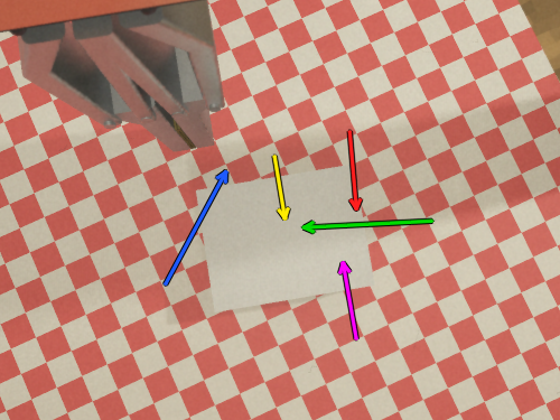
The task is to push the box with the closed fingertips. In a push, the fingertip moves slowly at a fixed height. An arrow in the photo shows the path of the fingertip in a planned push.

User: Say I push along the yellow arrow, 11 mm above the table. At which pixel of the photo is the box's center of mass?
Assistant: (286, 240)

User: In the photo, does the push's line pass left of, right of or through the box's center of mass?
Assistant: Through it

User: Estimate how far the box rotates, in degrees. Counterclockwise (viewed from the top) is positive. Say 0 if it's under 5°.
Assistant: 0
